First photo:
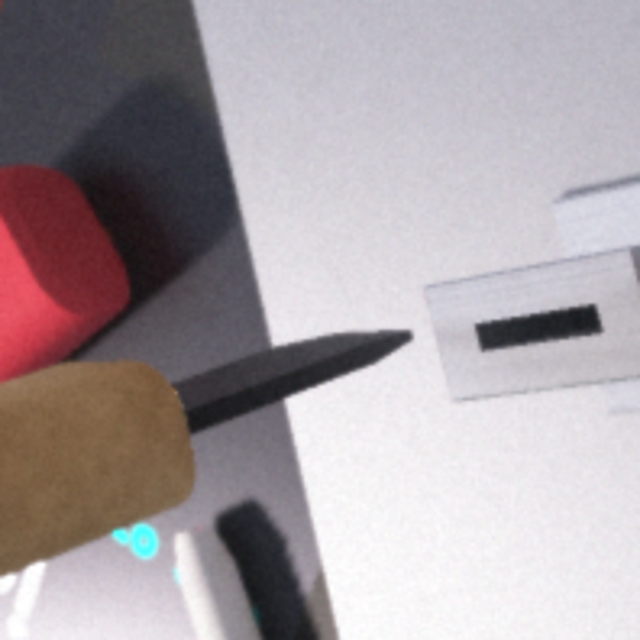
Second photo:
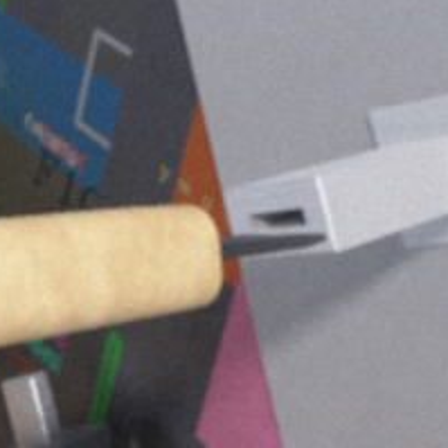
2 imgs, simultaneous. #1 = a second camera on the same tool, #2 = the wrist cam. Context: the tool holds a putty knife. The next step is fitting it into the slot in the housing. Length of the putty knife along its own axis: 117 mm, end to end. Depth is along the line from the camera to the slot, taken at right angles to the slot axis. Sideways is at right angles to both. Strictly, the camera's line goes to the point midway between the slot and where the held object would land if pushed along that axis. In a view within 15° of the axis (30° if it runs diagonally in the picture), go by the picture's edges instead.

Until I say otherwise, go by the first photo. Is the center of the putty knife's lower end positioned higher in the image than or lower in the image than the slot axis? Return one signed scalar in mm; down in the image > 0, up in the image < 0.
-2.7
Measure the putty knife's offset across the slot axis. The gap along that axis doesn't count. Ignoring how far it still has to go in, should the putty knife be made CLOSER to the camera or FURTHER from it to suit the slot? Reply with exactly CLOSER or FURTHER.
CLOSER
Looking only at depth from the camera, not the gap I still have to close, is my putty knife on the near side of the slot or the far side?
It's on the far side.
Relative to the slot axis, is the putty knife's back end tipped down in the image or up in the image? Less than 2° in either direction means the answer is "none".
Down
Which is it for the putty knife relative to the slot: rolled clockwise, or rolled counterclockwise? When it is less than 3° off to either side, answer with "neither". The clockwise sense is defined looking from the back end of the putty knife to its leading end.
Clockwise
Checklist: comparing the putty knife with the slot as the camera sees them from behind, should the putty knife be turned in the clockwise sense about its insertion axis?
No
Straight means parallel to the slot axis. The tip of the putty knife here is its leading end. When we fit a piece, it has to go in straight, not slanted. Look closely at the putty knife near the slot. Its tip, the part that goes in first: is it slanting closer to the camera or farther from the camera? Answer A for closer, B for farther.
A
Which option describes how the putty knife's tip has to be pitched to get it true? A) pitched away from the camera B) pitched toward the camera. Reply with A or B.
A
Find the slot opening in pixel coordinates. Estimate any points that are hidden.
x=537, y=328
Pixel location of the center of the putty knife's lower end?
x=374, y=335
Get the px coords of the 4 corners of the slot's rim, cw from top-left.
x=474, y=323, x=595, y=303, x=603, y=333, x=481, y=351
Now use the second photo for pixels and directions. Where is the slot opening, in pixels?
x=276, y=220
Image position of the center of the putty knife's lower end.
x=299, y=237
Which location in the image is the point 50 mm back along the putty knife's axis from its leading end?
x=112, y=263
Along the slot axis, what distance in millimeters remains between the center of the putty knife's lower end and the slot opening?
9.9 mm
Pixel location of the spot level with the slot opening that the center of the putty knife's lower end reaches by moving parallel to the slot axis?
x=335, y=225
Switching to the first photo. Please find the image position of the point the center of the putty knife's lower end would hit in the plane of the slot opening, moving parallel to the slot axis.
x=422, y=326
